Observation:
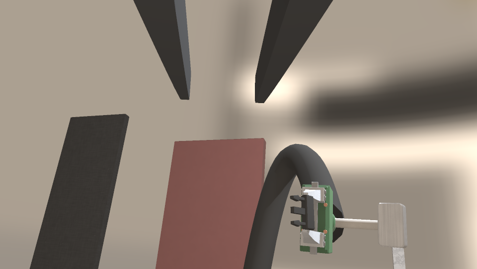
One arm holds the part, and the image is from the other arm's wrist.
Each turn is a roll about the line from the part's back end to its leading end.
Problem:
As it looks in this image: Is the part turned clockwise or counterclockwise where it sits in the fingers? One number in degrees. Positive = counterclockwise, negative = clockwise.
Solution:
5
